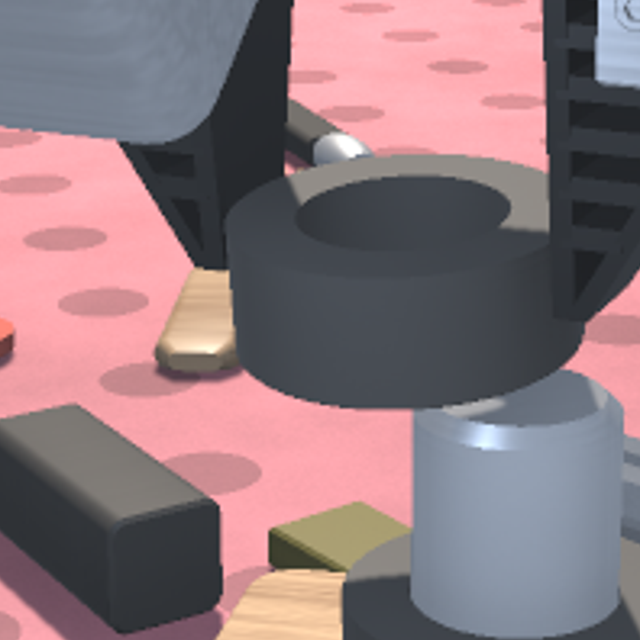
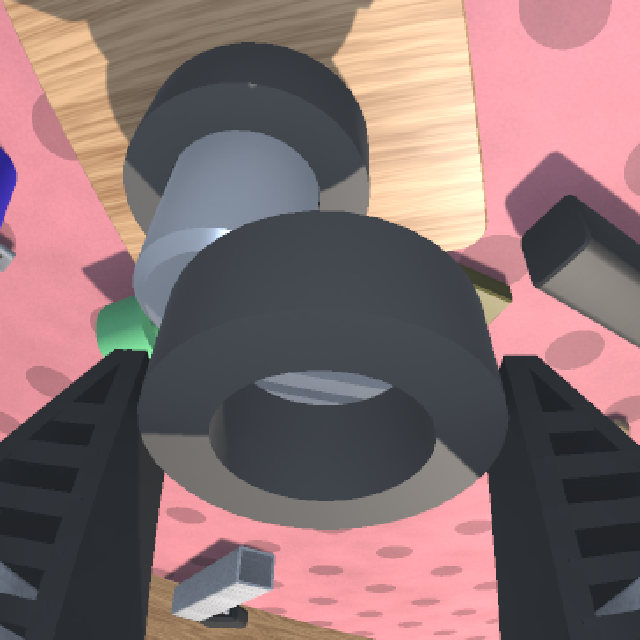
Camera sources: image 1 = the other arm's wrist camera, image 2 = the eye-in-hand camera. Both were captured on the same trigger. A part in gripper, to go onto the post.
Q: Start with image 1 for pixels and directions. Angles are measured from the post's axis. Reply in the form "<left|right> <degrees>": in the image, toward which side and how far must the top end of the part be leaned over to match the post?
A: right 3
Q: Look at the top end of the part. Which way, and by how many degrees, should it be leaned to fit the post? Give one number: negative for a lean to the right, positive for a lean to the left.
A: -3°
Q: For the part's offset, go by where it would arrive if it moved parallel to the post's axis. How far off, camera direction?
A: 6.9 mm too far from the camera.
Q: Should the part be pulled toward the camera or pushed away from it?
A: pulled
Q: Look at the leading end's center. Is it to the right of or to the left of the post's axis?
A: left
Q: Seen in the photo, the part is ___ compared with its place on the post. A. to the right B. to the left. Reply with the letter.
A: B
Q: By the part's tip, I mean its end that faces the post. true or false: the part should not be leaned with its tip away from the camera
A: true
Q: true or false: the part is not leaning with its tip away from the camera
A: false
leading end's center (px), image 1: (410, 336)
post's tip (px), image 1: (518, 394)
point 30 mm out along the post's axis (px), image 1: (522, 141)
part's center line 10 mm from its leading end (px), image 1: (405, 257)
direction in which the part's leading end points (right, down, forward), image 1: [0.05, 0.94, 0.35]
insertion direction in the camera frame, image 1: [0.00, 0.96, 0.28]
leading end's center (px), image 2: (324, 344)
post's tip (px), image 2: (217, 308)
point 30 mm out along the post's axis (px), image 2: (177, 520)
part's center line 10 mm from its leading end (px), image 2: (323, 405)
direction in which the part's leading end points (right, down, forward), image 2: [-0.03, -0.61, 0.80]
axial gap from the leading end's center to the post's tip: 4.4 mm
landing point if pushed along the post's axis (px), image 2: (325, 318)
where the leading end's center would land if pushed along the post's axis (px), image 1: (410, 372)
